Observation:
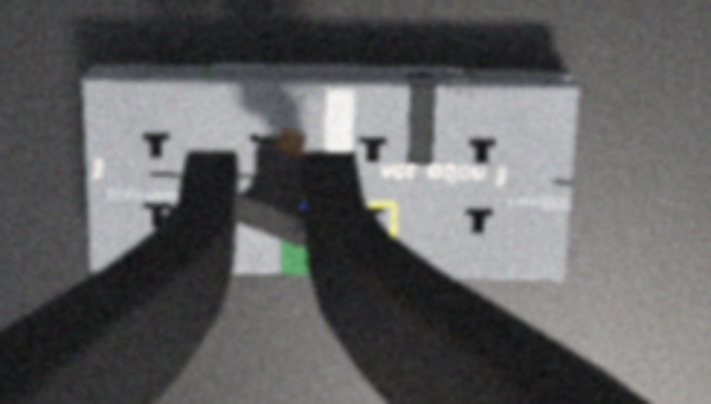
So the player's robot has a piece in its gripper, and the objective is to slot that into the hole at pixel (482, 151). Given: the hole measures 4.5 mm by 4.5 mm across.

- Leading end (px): [290, 142]
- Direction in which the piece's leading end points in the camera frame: [0.12, -0.23, 0.97]
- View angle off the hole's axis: 23°
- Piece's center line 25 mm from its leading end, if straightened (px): [285, 209]
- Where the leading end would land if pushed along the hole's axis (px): [291, 142]
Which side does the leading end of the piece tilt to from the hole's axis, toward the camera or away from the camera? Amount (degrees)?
Away, 1°
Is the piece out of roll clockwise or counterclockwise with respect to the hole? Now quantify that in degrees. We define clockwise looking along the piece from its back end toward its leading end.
Unclear from this view: somewhere between 26° clockwise and 2° counterclockwise. I'd look again from closer, or from another side.
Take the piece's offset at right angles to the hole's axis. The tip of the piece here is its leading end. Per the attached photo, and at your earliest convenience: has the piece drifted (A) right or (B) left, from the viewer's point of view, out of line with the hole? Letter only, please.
B
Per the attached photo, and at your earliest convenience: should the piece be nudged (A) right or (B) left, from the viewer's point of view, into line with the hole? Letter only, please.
A
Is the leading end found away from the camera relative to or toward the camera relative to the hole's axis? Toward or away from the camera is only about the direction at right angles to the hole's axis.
Toward
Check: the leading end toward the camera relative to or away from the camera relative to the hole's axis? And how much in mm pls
Toward, 6 mm
